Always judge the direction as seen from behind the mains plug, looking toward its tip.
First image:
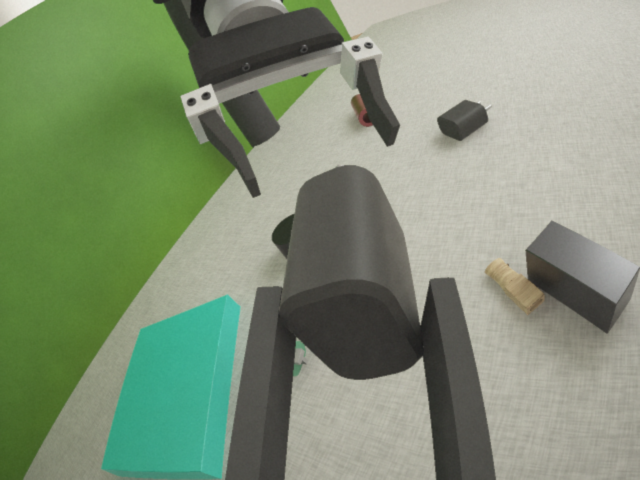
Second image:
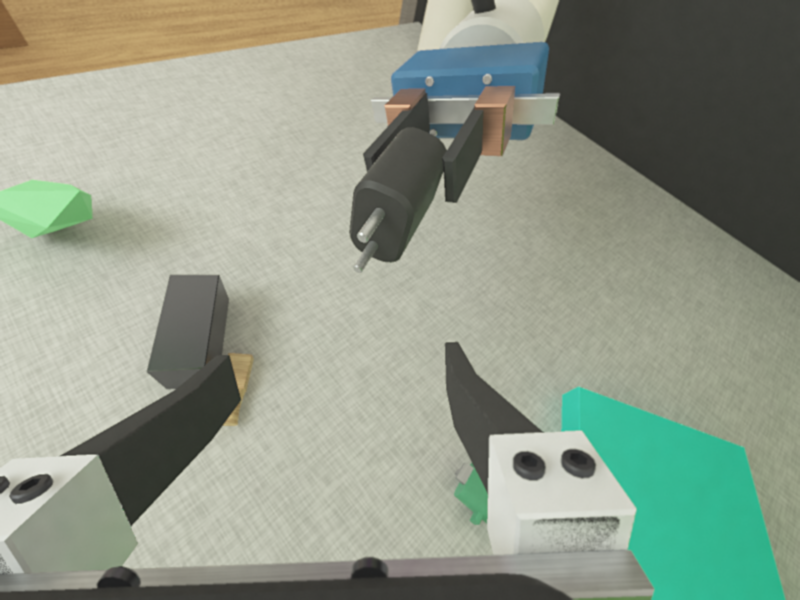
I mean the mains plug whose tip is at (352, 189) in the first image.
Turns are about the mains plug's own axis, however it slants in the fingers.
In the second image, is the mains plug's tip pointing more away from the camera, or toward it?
toward
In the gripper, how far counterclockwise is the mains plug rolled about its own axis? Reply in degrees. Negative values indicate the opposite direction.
+22
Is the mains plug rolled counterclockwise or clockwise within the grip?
counterclockwise
